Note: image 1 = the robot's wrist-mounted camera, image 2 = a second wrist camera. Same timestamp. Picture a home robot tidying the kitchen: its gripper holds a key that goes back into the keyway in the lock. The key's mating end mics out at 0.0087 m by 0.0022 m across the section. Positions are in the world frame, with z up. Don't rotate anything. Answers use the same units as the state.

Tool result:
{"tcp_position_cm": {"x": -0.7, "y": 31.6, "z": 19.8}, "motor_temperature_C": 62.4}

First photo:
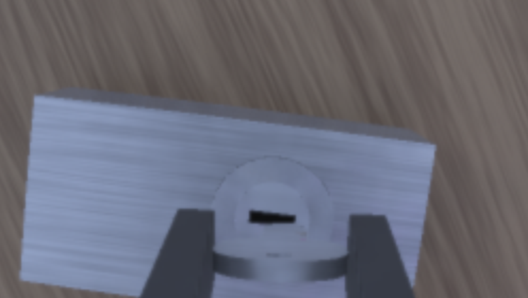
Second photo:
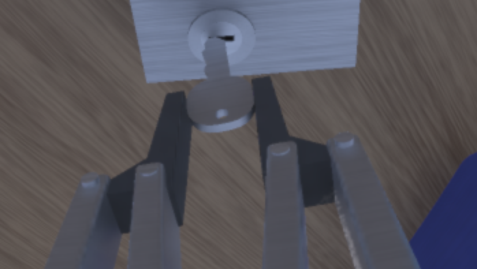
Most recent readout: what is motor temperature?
62.4 C
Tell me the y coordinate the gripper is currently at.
31.6 cm
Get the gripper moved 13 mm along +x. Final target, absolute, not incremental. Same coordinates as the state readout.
{"x": 0.6, "y": 31.6, "z": 19.8}
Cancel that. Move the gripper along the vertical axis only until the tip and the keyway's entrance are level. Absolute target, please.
{"x": -0.7, "y": 31.6, "z": 19.6}
